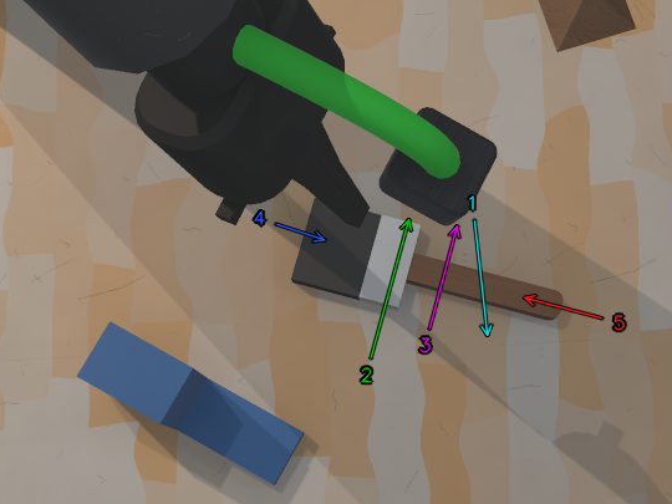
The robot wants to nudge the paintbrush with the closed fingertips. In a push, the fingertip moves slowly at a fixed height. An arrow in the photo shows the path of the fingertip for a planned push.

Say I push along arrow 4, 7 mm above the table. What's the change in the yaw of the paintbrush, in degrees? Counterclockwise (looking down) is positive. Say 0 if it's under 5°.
0
